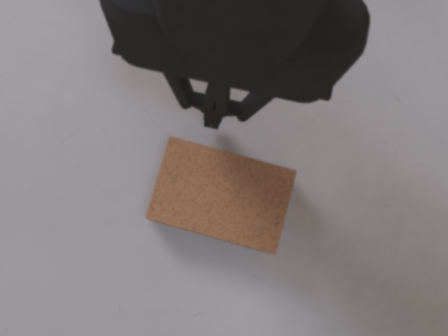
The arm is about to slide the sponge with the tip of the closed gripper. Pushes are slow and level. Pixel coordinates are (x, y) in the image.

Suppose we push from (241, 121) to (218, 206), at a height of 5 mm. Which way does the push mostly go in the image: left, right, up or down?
down

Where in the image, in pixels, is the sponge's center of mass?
(220, 195)

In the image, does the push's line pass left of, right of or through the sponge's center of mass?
Through it

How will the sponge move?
It slides along with almost no turn.
